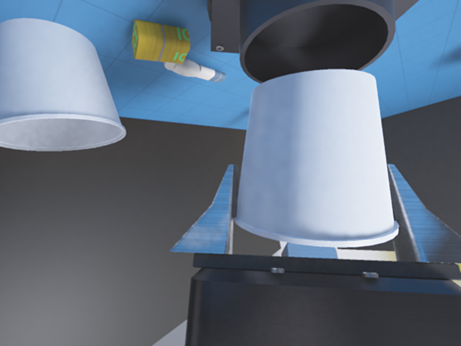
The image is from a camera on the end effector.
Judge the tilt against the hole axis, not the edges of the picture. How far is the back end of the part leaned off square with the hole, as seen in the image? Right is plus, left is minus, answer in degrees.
-2°
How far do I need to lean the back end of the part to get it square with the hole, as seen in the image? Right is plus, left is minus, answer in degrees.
2°
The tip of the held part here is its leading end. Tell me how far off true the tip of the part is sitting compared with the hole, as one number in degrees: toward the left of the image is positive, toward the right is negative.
-2°
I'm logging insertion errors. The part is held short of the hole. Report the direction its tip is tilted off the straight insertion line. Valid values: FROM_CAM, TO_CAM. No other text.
TO_CAM
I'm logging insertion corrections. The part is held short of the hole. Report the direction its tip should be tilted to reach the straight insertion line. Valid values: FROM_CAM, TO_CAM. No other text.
FROM_CAM
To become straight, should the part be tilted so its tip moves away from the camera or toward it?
It should be tilted so its tip moves away from the camera.
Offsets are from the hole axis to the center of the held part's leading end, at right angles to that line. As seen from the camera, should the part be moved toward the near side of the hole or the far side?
near
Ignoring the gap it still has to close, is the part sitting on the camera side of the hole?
No
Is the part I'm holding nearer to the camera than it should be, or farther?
It's farther than it should be.
